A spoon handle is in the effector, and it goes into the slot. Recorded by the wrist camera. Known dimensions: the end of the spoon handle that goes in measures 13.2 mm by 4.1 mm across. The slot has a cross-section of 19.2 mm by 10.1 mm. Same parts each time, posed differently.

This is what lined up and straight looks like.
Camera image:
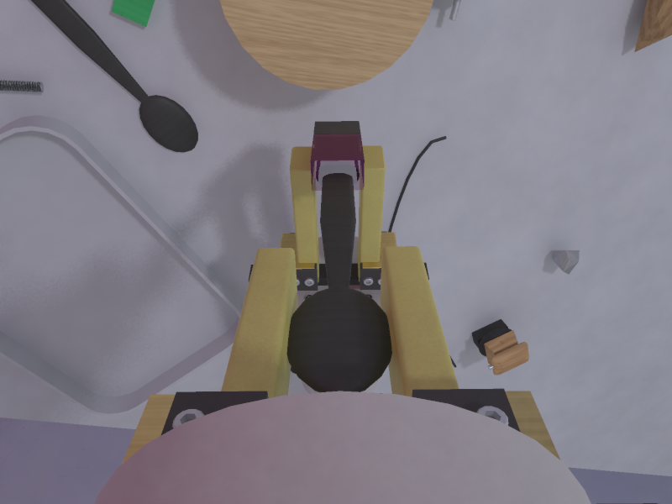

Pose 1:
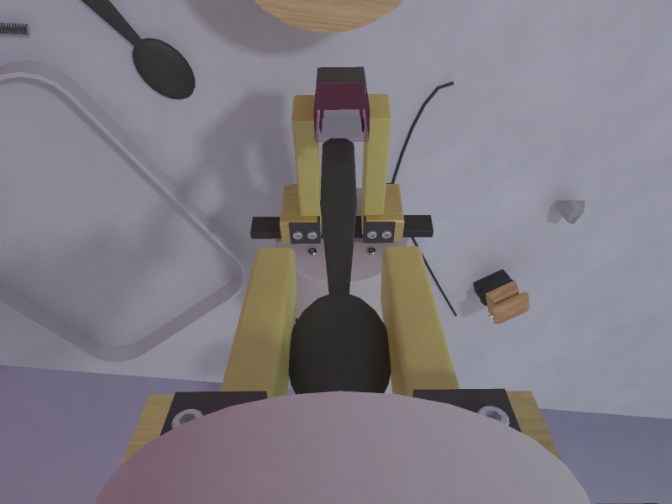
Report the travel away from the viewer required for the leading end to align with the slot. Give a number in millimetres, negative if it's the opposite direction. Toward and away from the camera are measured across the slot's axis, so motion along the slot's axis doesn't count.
-4.1

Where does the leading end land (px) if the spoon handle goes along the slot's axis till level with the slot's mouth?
[338, 136]

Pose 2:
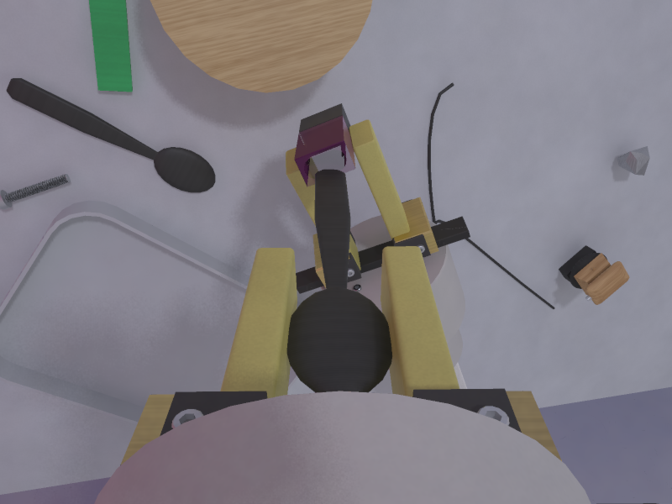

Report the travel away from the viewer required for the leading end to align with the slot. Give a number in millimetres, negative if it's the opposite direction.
-2.5

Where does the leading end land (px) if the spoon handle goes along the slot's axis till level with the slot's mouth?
[330, 169]

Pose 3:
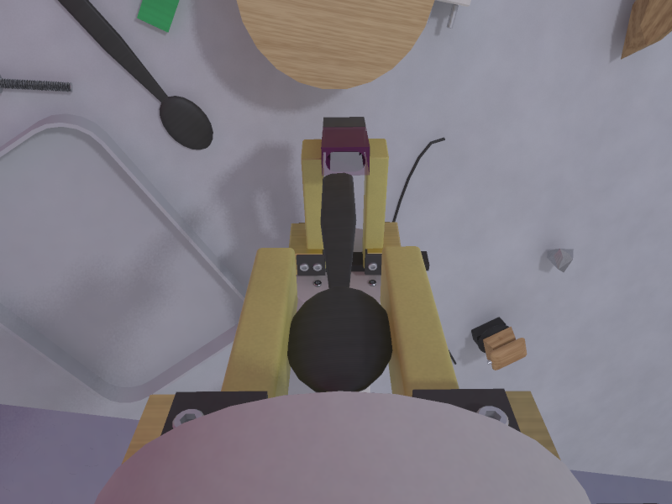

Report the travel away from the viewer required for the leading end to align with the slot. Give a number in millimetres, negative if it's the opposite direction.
2.0

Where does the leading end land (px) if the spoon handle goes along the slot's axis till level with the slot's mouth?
[337, 158]

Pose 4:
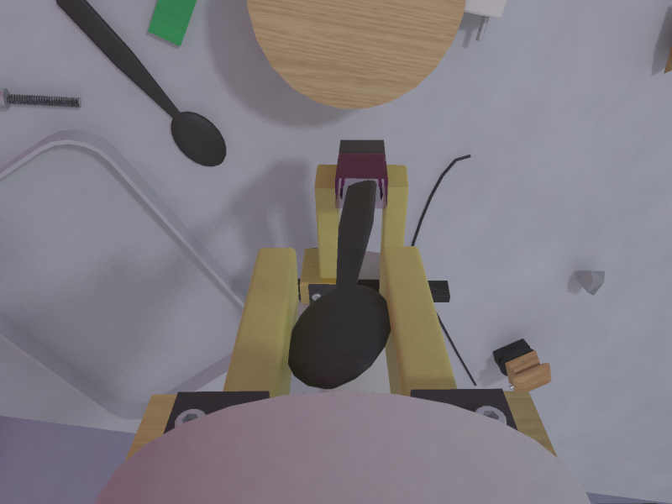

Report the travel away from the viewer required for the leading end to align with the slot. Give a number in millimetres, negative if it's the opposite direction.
5.1

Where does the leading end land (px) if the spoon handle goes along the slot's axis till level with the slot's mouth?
[362, 183]

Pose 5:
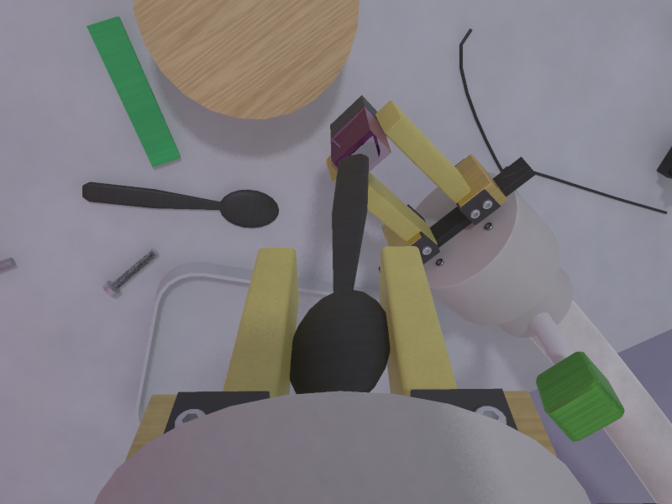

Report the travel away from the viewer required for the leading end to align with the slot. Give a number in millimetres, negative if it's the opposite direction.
4.5

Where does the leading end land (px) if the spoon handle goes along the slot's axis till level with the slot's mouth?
[352, 150]

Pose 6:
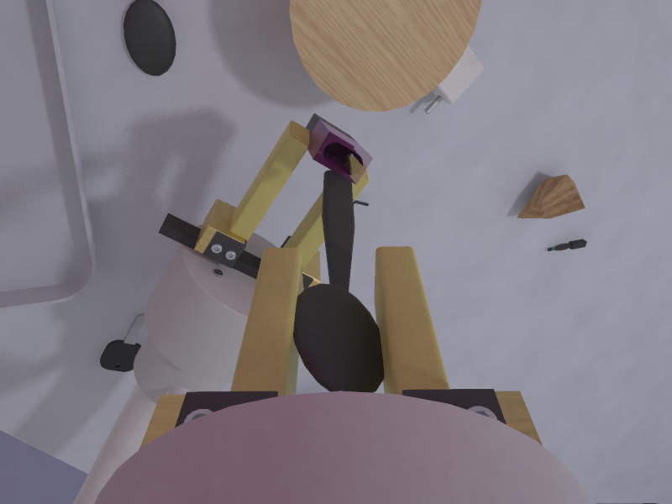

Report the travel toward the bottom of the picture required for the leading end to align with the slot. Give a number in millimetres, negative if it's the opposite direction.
-6.2

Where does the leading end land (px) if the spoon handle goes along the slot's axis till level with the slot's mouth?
[336, 172]
